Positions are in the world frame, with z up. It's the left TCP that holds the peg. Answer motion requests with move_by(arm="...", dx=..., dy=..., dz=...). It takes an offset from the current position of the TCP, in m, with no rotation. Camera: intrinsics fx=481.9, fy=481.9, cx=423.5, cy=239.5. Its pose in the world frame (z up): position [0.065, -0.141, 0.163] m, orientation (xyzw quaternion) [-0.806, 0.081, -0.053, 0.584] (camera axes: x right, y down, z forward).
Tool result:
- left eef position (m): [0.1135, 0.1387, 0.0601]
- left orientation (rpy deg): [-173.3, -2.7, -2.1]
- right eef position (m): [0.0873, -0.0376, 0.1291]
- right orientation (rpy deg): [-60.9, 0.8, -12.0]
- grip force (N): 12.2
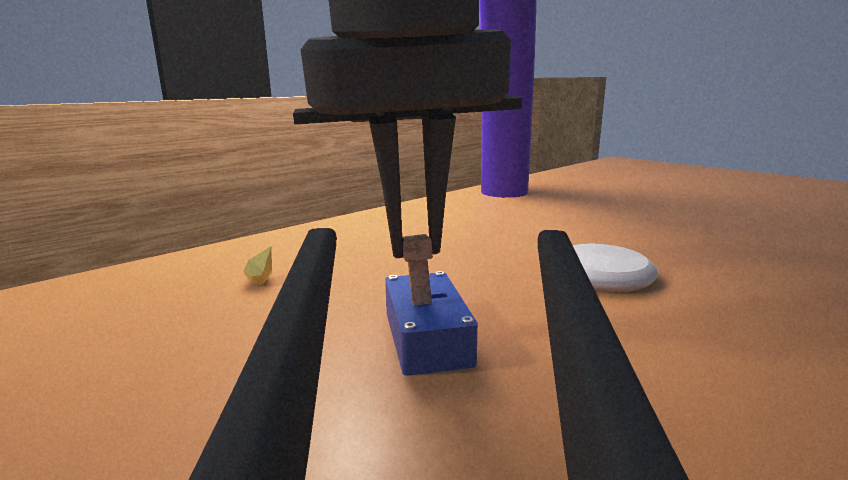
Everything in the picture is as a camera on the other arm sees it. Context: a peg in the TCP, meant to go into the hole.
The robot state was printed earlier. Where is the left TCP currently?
[0.1135, 0.1387, 0.0601]
